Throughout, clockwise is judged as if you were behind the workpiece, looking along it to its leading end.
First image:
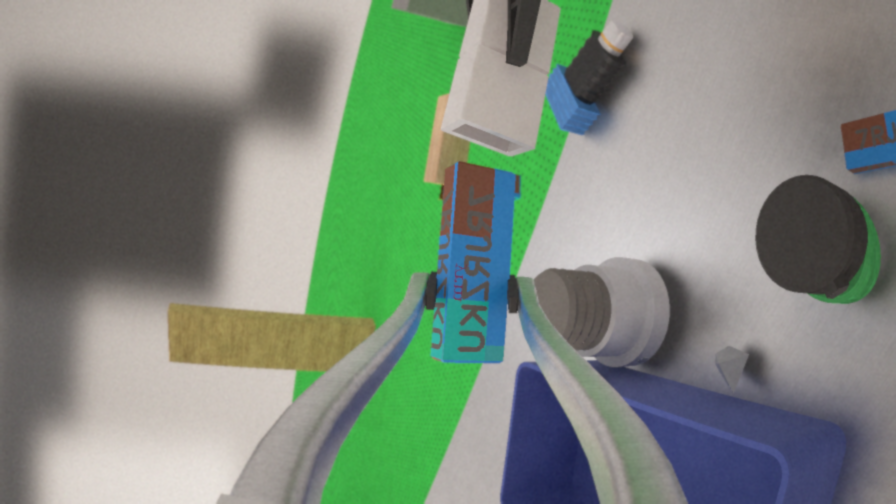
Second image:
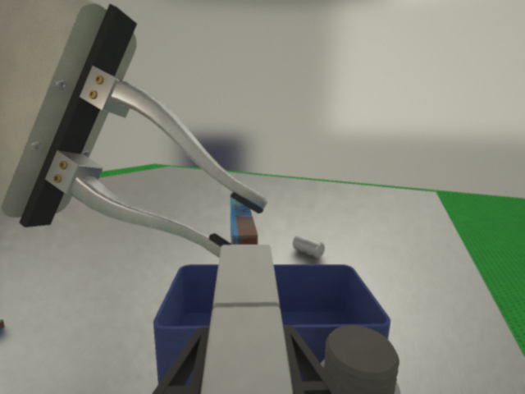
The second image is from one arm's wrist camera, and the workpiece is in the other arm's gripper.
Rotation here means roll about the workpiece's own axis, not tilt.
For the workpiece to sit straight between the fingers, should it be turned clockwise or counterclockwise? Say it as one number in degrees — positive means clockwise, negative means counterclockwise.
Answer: -27.4
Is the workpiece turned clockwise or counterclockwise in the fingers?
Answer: Clockwise
